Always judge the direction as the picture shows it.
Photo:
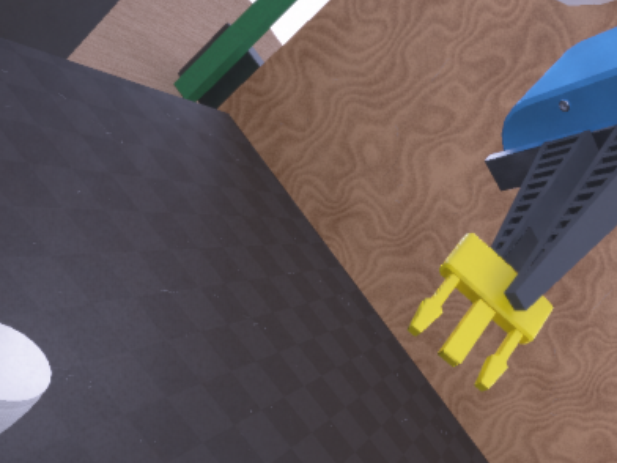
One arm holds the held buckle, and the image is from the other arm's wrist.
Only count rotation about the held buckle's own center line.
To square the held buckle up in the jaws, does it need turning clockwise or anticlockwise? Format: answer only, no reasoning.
clockwise
